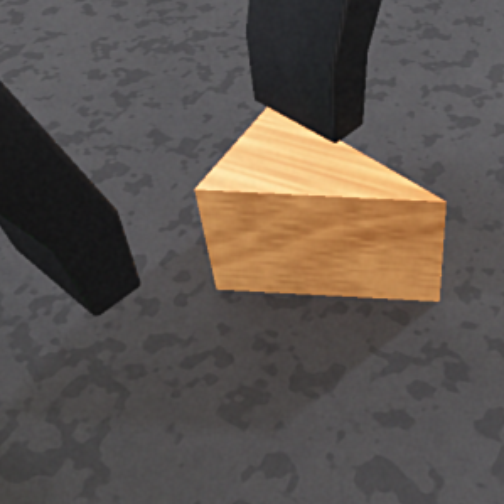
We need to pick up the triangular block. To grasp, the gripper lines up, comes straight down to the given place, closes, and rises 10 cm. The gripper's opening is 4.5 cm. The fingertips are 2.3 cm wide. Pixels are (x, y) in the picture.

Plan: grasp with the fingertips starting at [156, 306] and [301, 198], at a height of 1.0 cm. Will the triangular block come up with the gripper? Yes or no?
No
